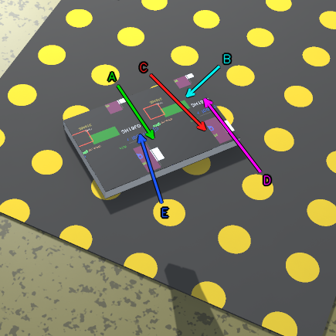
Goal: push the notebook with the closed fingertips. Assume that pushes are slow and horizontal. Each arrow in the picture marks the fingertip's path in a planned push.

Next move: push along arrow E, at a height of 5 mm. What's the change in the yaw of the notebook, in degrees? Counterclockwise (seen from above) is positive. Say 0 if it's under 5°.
-21
